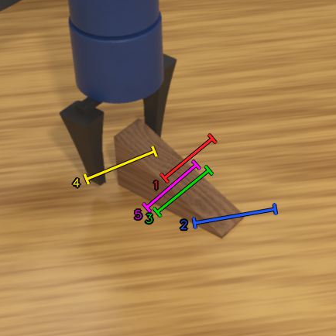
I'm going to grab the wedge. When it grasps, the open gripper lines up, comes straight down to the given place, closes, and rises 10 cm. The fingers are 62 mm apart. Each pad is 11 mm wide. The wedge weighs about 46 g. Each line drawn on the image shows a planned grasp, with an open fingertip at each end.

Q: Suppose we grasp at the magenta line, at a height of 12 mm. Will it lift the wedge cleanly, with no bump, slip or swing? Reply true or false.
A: true
